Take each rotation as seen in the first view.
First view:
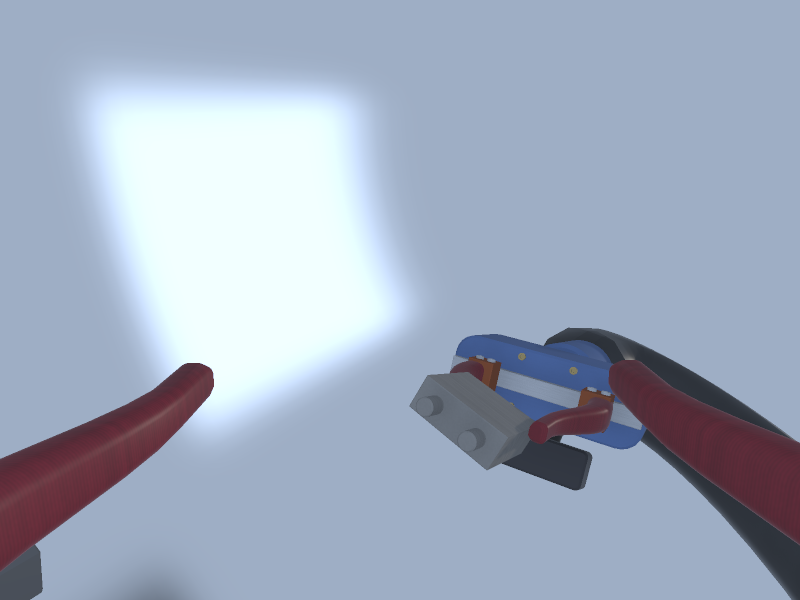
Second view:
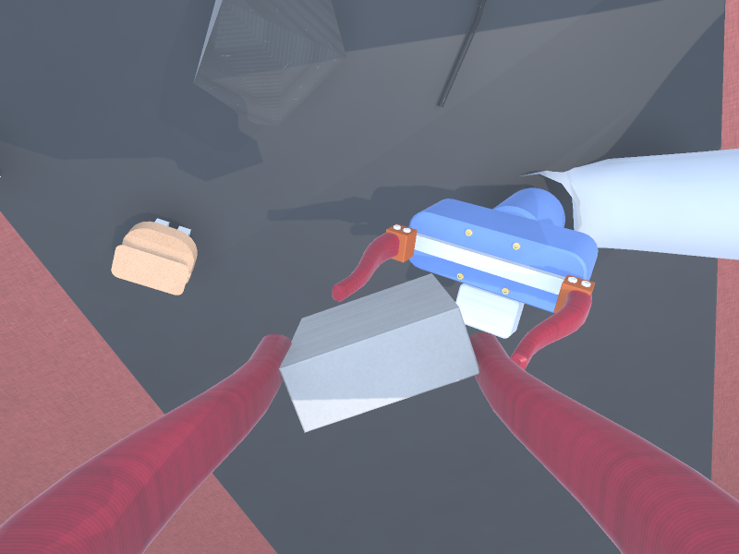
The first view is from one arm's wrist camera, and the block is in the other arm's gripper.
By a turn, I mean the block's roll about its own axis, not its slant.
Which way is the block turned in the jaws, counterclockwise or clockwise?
Clockwise
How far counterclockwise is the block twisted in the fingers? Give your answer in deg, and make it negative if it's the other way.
-19
